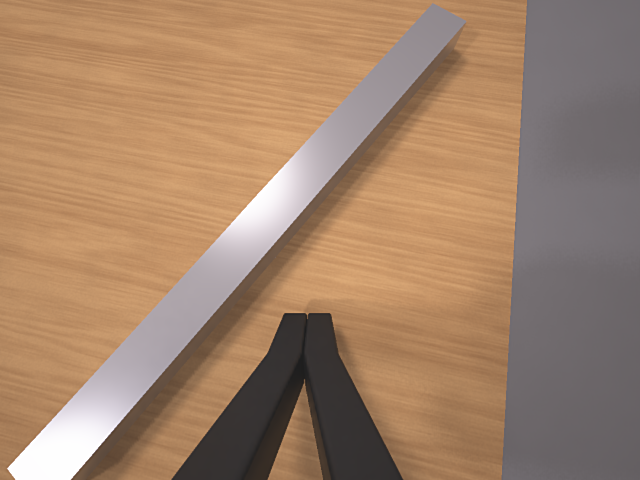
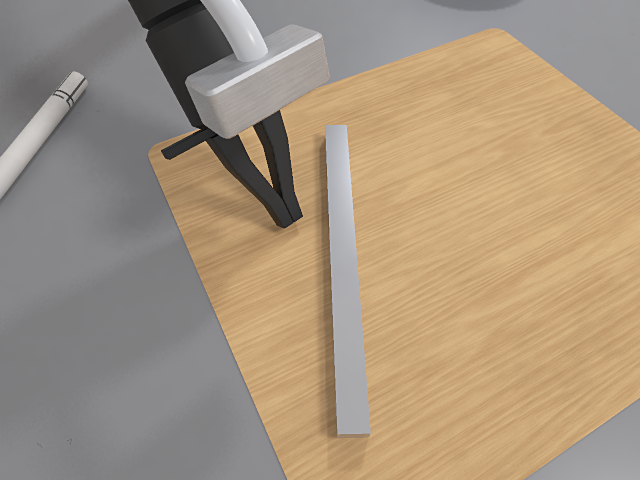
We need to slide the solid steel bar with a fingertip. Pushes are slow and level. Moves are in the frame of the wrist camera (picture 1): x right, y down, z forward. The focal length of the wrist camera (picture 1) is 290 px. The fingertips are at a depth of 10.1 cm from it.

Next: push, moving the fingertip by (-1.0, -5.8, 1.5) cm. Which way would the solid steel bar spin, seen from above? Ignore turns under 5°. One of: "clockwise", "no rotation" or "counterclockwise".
no rotation
